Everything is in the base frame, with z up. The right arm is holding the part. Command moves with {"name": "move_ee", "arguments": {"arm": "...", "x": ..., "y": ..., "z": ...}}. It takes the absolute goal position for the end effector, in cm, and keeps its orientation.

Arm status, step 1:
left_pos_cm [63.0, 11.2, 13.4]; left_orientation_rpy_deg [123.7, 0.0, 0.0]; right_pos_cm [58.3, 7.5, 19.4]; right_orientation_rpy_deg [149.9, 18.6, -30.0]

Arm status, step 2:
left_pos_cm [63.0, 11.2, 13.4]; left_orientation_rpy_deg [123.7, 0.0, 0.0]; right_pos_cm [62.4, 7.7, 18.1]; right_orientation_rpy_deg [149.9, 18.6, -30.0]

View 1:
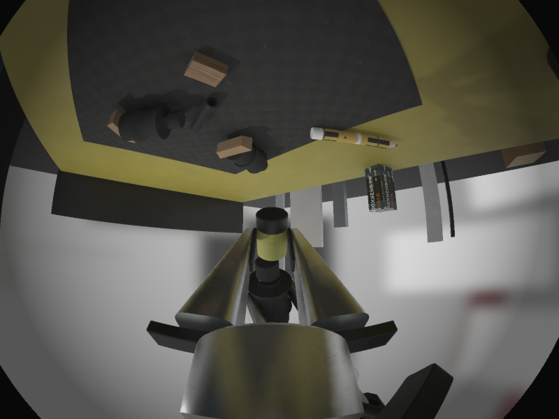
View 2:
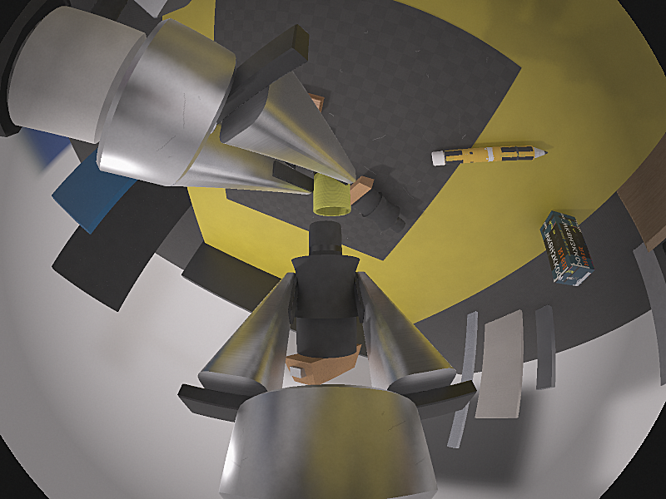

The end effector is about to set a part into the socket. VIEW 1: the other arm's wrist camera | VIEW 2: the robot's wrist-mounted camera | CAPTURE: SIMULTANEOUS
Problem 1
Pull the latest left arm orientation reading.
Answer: [123.7, 0.0, 0.0]

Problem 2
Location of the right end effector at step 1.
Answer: [58.3, 7.5, 19.4]
